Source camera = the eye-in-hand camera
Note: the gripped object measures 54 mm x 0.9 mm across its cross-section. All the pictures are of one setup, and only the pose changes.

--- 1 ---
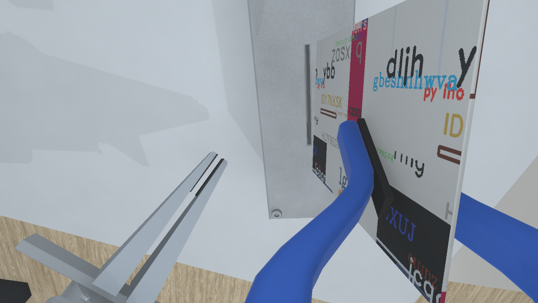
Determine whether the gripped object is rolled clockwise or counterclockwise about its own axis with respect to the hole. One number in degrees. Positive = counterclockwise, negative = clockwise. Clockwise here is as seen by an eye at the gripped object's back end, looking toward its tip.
-5
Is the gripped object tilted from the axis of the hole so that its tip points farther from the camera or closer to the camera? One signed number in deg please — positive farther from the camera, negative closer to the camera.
11
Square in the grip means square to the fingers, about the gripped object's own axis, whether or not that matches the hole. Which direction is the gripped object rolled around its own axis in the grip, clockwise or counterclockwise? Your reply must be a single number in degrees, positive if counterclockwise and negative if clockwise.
0
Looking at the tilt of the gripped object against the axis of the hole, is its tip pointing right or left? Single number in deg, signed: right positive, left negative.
-13
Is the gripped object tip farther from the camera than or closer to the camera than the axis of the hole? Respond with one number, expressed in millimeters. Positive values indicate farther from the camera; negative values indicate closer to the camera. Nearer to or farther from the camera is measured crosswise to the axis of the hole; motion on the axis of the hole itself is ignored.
-7
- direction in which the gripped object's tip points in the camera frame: [-0.12, -0.22, 0.97]

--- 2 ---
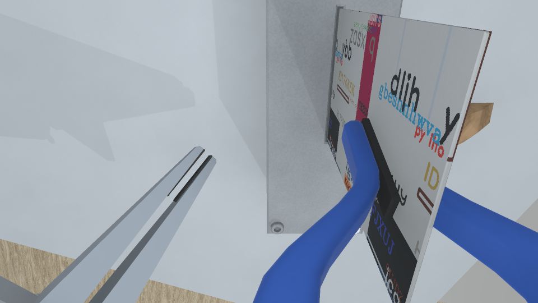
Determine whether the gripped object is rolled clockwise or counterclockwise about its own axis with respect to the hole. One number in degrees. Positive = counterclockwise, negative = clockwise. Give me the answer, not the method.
0
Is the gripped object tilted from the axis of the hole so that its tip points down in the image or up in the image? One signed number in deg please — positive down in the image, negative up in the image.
0
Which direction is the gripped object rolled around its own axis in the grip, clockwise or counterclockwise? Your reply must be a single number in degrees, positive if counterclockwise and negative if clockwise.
0
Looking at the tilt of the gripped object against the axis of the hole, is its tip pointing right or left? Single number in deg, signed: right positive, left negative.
0
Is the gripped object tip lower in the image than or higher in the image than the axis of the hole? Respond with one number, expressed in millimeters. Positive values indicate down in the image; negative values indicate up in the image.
0
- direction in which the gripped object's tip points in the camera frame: [0.00, -0.45, 0.89]
